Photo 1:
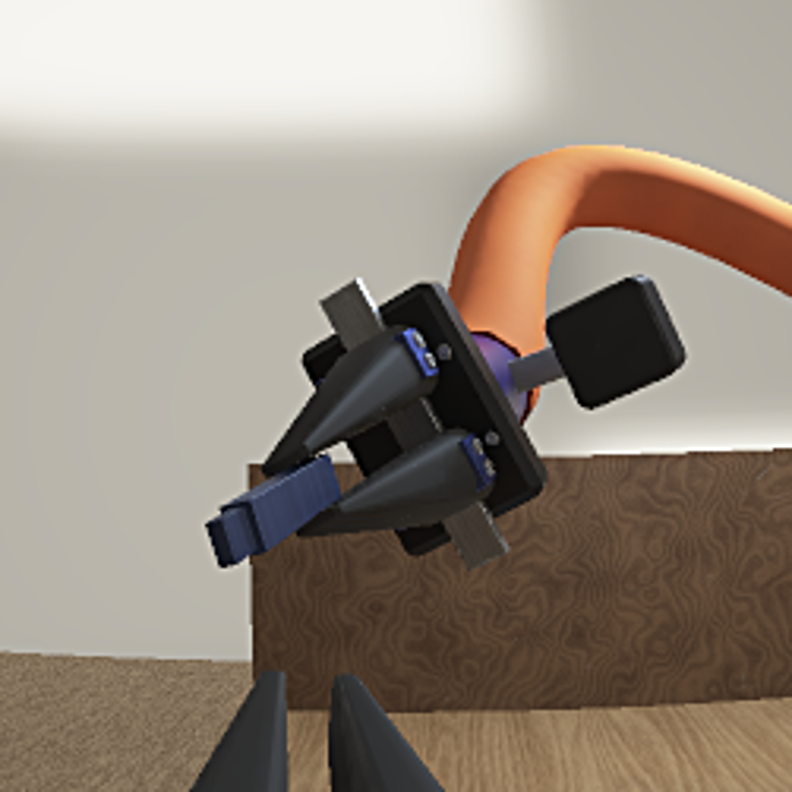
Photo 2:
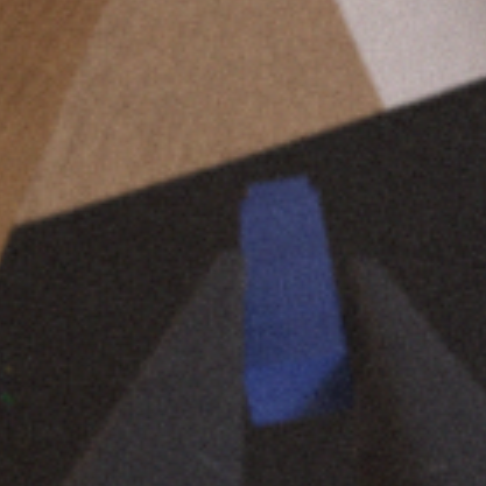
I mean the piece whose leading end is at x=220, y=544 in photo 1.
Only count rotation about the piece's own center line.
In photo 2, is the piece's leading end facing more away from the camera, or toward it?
away
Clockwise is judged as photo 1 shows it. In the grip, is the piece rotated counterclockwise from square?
no
